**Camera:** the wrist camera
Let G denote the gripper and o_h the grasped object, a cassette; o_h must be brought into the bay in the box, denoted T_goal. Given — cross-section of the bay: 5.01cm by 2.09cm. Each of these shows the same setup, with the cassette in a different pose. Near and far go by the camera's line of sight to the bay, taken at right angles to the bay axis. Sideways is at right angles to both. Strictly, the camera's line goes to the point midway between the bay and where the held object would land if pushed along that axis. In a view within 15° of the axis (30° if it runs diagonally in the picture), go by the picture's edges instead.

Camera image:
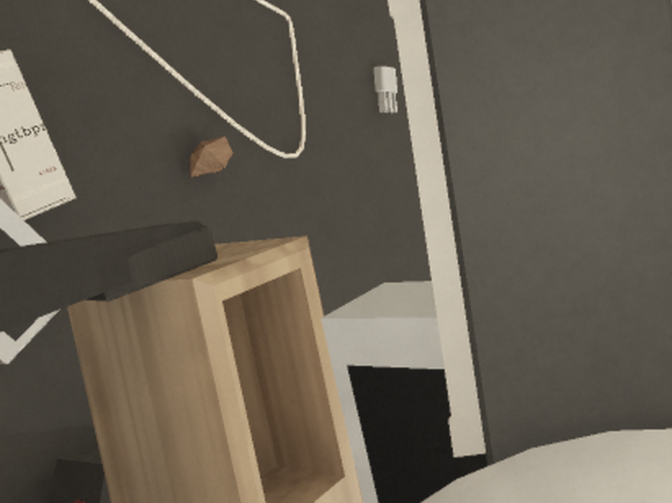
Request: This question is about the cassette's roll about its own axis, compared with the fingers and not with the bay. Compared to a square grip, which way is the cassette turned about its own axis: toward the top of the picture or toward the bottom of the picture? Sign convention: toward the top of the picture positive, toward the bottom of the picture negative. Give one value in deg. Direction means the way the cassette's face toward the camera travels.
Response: -7
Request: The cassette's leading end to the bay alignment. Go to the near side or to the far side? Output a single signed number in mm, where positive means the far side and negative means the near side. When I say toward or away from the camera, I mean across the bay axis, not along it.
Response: 3.7
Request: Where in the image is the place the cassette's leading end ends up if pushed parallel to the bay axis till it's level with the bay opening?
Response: (271, 406)

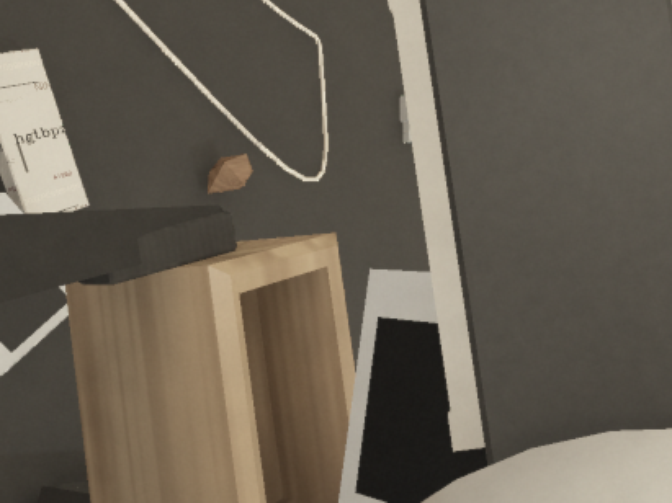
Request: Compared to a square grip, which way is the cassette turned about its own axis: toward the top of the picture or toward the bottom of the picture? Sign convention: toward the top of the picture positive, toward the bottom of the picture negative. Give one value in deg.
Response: 18
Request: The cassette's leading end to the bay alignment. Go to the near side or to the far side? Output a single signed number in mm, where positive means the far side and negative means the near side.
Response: -7.9
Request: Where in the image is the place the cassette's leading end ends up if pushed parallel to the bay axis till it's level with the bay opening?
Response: (337, 391)

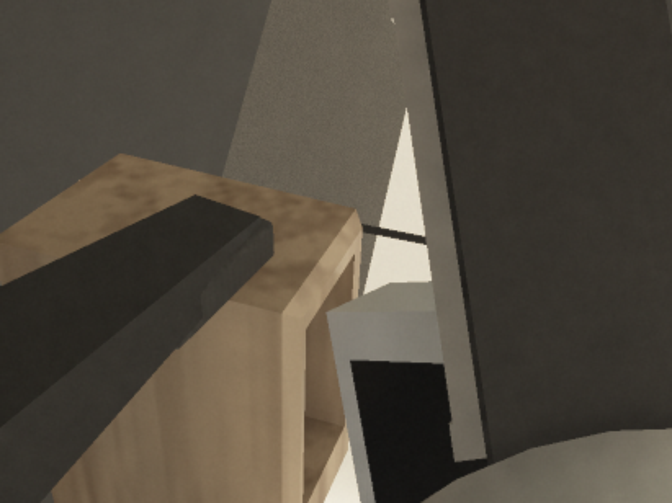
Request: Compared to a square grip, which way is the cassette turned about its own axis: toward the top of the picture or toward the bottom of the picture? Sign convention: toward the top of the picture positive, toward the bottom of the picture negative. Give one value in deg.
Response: -3
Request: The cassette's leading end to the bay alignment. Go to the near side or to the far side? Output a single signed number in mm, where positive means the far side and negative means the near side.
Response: 2.3
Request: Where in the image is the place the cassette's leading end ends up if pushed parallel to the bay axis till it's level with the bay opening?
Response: (319, 401)

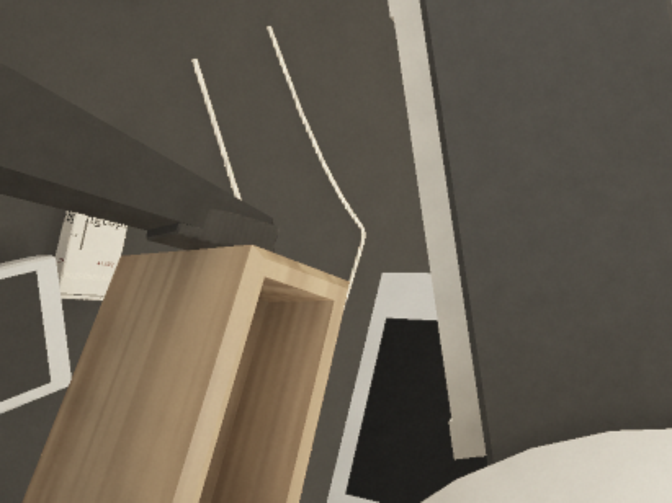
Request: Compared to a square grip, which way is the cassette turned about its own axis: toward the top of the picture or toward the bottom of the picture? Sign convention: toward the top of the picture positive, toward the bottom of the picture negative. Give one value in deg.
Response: 29
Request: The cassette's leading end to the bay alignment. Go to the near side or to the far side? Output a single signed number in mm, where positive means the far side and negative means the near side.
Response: -2.9
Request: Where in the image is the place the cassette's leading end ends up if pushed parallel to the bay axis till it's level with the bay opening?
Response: (283, 396)

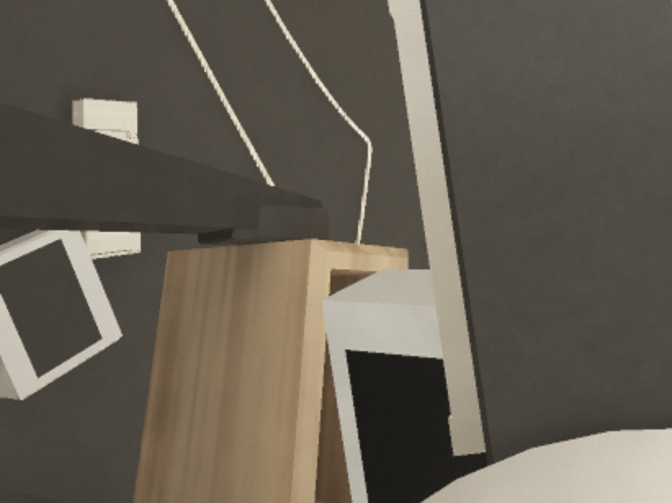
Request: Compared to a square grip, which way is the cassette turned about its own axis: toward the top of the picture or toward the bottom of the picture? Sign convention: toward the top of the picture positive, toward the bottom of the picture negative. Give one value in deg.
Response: -5
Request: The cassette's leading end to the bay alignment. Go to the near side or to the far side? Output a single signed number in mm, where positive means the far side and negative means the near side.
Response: 10.9
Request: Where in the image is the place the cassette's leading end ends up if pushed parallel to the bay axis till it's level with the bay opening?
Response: (319, 399)

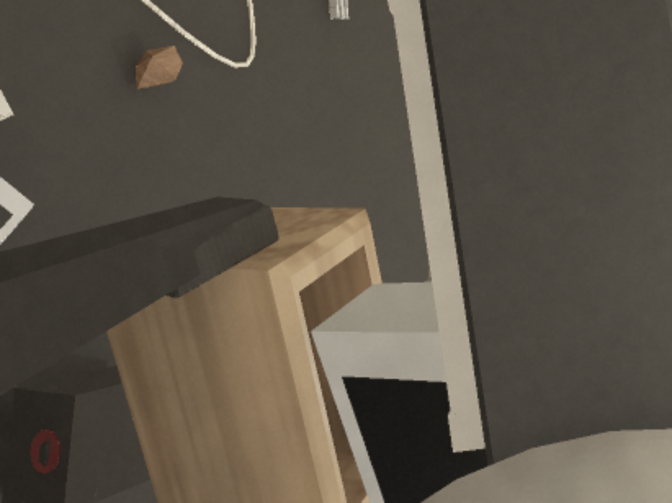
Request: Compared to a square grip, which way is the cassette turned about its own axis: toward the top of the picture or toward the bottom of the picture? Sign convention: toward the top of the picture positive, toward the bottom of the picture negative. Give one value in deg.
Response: -13
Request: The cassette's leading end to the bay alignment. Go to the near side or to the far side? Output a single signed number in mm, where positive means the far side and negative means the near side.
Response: 6.5
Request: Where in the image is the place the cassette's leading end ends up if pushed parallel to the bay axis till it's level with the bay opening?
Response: (330, 409)

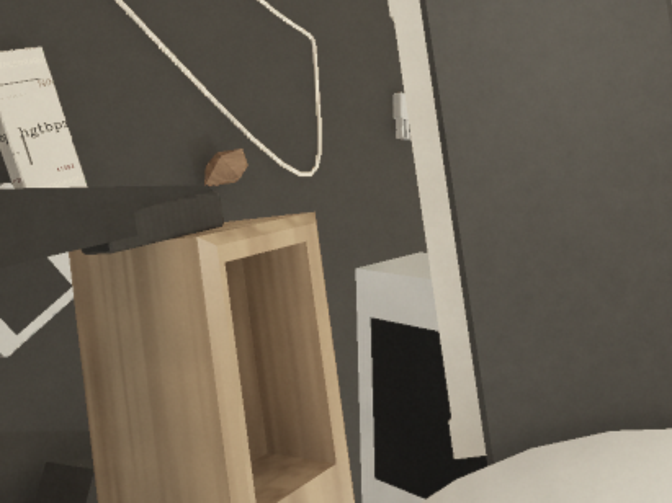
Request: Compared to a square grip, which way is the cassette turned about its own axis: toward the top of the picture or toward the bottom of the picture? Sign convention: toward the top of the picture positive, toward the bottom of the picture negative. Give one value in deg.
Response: 3
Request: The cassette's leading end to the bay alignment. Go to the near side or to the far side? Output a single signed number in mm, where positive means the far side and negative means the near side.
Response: -3.9
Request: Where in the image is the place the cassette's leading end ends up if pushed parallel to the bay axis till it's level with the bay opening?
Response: (297, 371)

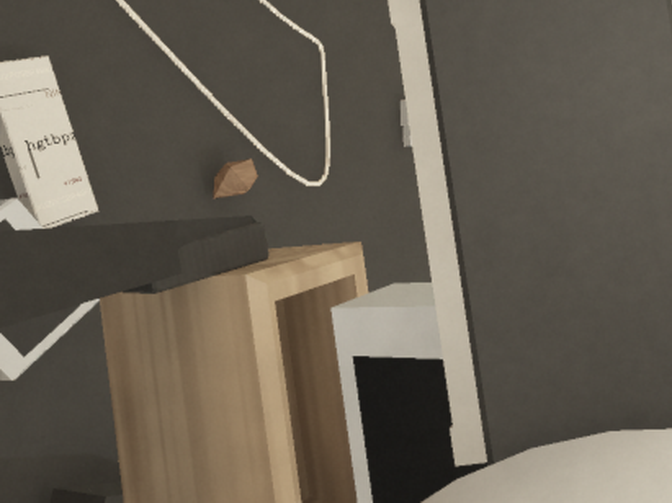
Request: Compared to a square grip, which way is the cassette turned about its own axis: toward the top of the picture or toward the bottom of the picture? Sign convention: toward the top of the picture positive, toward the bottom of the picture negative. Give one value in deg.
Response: 0
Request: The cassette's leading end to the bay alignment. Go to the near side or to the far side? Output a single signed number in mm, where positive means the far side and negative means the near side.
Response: 0.0
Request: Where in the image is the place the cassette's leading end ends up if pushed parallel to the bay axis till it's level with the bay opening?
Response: (334, 412)
